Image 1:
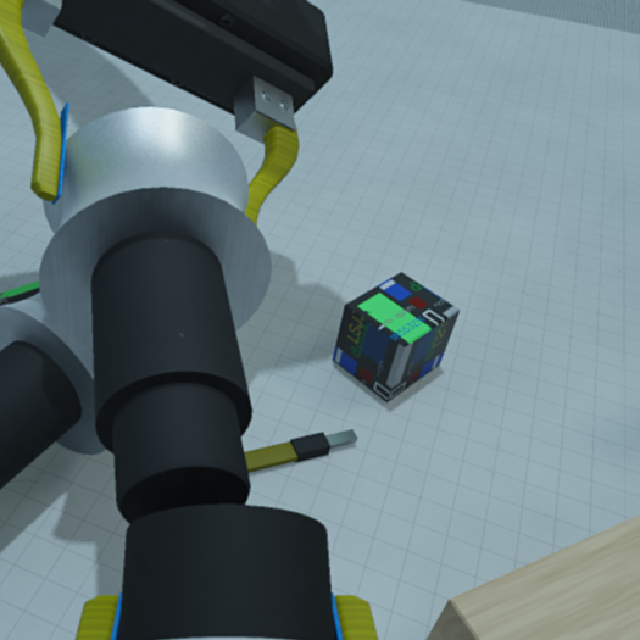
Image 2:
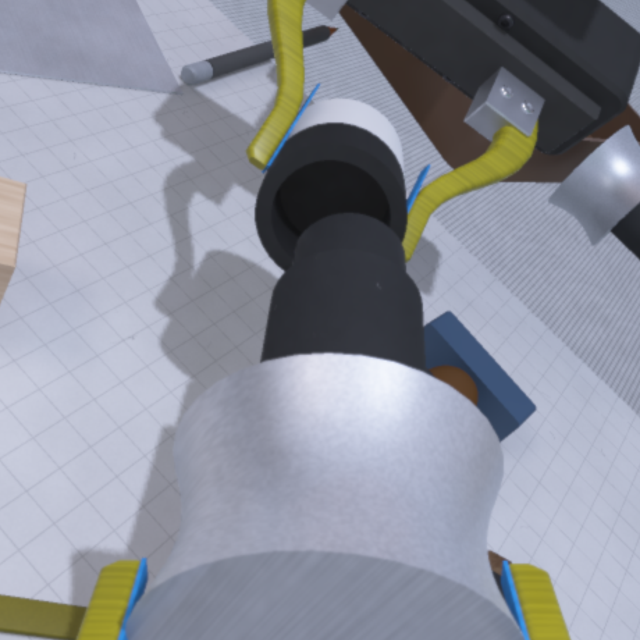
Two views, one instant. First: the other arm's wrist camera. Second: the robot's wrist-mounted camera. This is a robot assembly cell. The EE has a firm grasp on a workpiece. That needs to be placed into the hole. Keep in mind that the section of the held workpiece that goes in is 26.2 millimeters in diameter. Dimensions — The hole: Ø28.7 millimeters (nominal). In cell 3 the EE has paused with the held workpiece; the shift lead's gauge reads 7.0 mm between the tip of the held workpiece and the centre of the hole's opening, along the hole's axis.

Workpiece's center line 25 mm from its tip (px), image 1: (172, 400)
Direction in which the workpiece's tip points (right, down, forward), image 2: [0.07, -0.63, 0.77]
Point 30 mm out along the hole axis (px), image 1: (226, 388)
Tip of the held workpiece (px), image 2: (349, 256)
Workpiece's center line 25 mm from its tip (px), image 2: (345, 328)
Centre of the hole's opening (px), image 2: (330, 218)

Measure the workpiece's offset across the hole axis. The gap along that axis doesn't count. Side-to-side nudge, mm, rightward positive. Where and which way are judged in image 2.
-5.6 mm
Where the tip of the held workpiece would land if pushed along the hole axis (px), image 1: (184, 539)
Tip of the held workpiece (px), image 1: (185, 502)

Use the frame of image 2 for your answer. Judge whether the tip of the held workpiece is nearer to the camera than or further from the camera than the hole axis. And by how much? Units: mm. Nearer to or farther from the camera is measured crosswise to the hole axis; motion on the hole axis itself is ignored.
6.3 mm further
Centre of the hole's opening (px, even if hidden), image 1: (226, 535)

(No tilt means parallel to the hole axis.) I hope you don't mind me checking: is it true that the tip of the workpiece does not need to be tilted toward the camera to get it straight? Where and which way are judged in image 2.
Yes

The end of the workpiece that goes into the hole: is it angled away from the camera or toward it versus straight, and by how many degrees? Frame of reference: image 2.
Toward the camera, 15°
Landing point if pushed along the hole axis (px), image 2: (350, 245)
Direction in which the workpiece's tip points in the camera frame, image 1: [0.15, 0.72, -0.68]

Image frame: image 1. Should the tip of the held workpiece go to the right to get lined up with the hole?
Yes

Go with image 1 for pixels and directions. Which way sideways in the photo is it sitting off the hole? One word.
left

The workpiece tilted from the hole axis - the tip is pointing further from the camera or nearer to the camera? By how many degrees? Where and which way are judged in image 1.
12° nearer

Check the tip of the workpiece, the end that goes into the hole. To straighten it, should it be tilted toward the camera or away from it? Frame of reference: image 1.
Away from it
